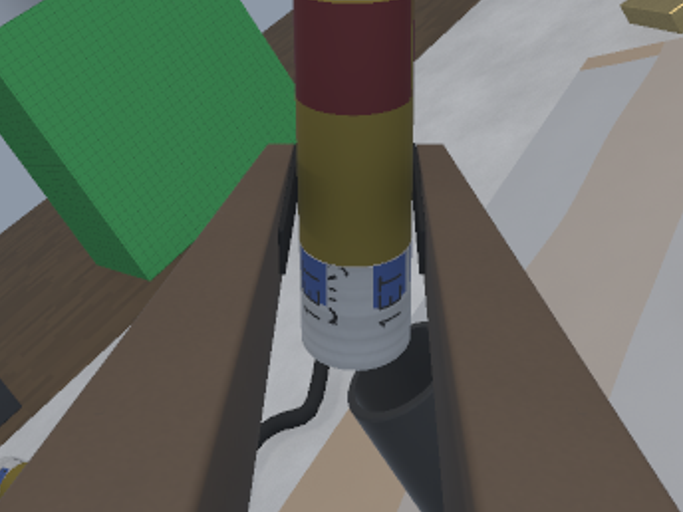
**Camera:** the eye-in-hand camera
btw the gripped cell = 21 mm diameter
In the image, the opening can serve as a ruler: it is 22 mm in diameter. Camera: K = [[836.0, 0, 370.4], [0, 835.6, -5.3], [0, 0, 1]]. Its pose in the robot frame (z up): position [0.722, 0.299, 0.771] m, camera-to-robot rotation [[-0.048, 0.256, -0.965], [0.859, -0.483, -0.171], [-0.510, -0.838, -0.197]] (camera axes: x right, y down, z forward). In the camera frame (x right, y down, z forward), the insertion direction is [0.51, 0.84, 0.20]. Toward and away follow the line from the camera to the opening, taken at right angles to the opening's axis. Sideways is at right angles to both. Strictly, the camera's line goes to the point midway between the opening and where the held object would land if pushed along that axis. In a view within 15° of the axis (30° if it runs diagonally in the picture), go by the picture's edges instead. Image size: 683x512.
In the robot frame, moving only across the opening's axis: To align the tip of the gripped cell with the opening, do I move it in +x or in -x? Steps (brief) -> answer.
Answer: Move right ≈ 3.6 mm, along [-0.39, 0.92, 0.00]
Move away from the camera ≈ 6.7 mm, along [-0.92, -0.39, 0.00]
x: 3.6 × -0.39 + 6.7 × -0.92 = -7.6 mm
Answer: -x

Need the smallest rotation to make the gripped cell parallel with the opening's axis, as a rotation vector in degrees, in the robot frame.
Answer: [31, -1, 0]

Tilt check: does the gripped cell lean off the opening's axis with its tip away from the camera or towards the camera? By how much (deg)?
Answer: 14° away

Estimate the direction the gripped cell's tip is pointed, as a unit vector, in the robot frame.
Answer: [-0.01, -0.51, -0.86]

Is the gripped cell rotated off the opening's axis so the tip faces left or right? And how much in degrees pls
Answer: 28° left

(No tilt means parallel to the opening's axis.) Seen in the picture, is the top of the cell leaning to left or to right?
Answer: right

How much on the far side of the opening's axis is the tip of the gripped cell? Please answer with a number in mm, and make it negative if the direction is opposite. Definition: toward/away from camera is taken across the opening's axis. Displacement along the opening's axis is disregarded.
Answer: -6.7

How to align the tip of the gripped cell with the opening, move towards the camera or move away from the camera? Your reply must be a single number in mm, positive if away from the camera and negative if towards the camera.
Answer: 6.7

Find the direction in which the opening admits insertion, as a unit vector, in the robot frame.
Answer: [0.00, 0.00, -1.00]
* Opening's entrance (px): [400, 367]
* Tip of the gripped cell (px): [356, 334]
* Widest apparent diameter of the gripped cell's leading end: 108 px
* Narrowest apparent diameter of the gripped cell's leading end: 72 px
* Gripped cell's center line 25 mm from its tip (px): [355, 218]
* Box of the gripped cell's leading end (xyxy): [301, 300, 410, 372]
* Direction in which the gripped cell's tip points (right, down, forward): [0.00, 0.96, 0.27]
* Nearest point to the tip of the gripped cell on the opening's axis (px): [361, 308]
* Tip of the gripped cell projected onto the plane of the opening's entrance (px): [397, 395]
